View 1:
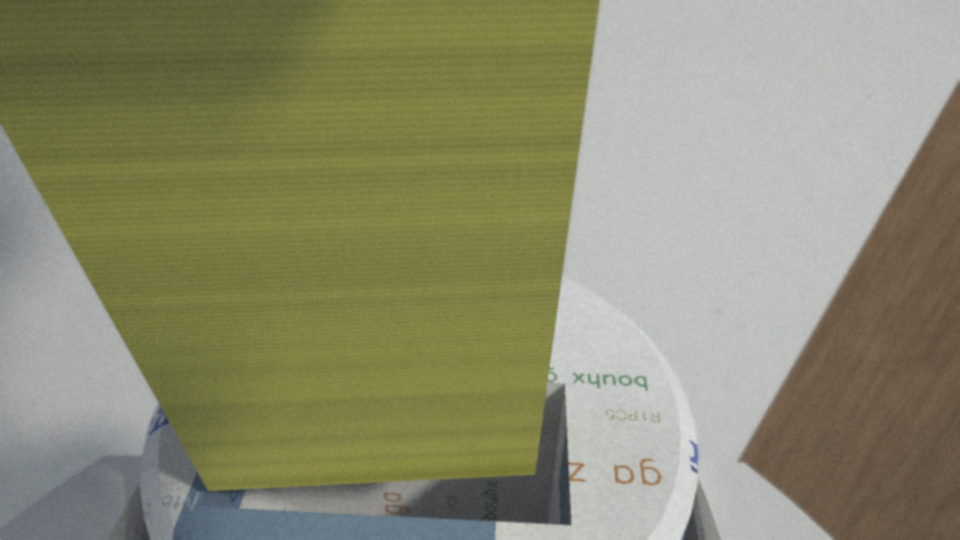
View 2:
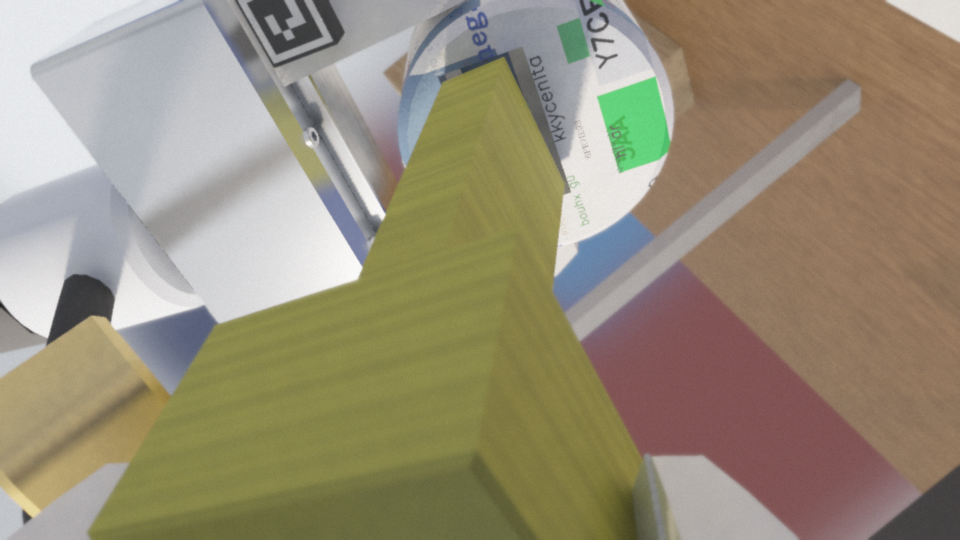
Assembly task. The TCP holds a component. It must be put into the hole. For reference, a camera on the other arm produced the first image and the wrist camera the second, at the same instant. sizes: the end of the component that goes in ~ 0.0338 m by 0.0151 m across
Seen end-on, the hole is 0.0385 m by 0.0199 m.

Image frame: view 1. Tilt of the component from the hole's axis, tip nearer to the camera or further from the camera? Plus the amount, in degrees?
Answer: 10.1° further
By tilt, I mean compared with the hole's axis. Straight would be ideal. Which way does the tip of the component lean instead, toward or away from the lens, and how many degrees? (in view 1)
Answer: Away from the lens, 10.1°
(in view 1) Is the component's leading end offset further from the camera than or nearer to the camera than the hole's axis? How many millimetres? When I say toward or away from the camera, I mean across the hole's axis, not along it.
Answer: 0.5 mm further
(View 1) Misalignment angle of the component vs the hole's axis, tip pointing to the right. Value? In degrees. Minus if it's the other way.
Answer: 2.1
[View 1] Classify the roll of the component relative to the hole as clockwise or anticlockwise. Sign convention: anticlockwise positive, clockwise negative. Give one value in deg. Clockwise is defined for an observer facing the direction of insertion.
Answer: 6.2
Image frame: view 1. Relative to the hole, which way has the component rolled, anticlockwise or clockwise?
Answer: anticlockwise
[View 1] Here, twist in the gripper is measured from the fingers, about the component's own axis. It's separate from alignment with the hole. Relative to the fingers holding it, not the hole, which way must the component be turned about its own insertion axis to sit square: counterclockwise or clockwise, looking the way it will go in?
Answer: Clockwise
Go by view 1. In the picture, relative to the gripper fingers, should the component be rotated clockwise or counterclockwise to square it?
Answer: It should be rotated clockwise.
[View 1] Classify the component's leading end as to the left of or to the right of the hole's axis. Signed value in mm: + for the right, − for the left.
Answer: -2.2
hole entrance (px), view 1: (397, 439)
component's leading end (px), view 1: (375, 418)
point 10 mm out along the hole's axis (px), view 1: (393, 378)
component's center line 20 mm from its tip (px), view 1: (355, 305)
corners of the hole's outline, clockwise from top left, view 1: (252, 367), (565, 383), (571, 525), (199, 506)
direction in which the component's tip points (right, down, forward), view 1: [-0.02, 0.66, 0.76]
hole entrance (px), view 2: (507, 137)
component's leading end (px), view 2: (505, 134)
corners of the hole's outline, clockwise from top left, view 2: (437, 76), (522, 46), (571, 192), (494, 217)
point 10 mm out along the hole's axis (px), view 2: (510, 156)
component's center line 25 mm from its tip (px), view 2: (491, 192)
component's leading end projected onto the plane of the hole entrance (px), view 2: (504, 128)
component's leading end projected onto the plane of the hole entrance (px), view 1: (377, 438)
